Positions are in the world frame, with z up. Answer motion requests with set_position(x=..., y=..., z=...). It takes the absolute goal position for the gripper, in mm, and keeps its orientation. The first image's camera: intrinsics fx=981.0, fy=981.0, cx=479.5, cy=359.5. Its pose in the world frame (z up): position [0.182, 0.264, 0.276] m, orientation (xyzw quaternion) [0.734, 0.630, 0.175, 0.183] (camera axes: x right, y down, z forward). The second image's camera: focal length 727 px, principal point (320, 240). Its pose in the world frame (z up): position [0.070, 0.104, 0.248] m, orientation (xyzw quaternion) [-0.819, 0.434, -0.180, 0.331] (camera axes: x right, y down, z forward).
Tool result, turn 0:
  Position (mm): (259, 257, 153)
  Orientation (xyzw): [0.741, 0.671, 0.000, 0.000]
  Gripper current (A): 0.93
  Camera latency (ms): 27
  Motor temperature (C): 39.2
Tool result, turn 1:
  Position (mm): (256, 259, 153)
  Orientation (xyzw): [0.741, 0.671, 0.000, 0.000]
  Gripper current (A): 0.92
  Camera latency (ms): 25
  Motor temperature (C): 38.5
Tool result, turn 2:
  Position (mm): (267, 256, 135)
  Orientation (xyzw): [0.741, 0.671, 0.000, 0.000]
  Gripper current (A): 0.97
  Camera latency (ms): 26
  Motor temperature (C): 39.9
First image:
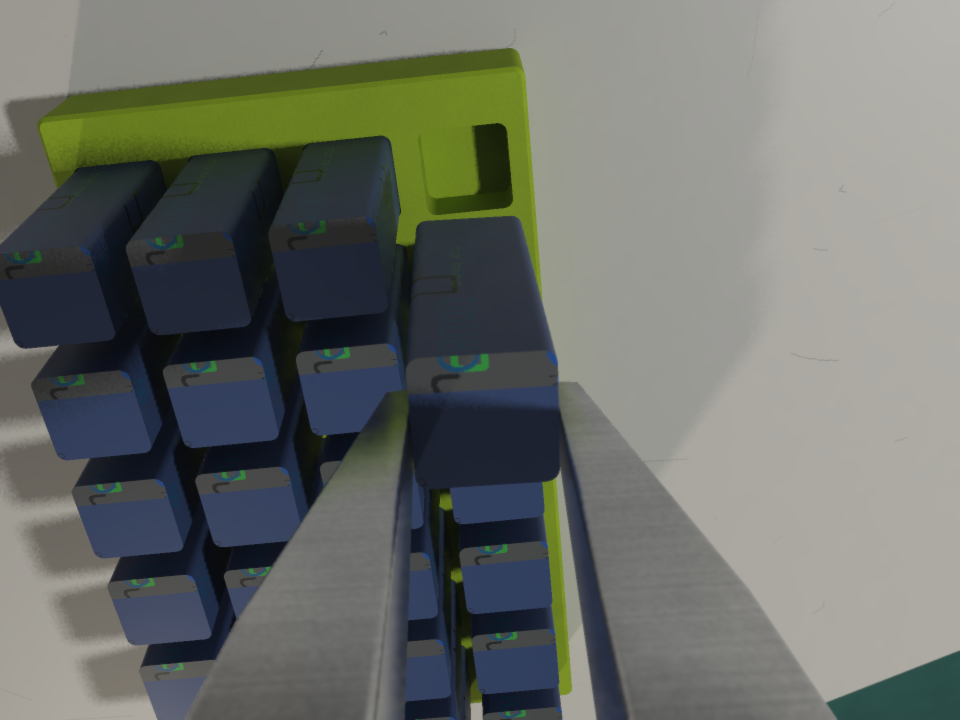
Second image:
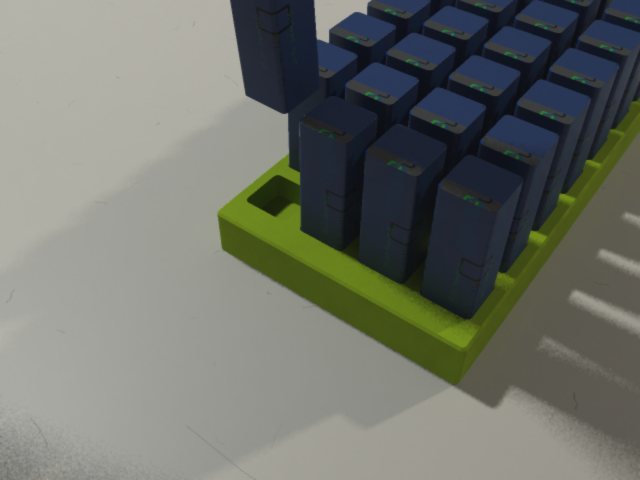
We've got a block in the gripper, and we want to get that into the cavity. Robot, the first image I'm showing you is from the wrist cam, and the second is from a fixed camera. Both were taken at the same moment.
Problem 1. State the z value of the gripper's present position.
135 mm
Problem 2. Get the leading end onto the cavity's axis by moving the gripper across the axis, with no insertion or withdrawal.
set_position(x=263, y=256, z=135)
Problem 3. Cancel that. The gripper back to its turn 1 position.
set_position(x=256, y=259, z=153)
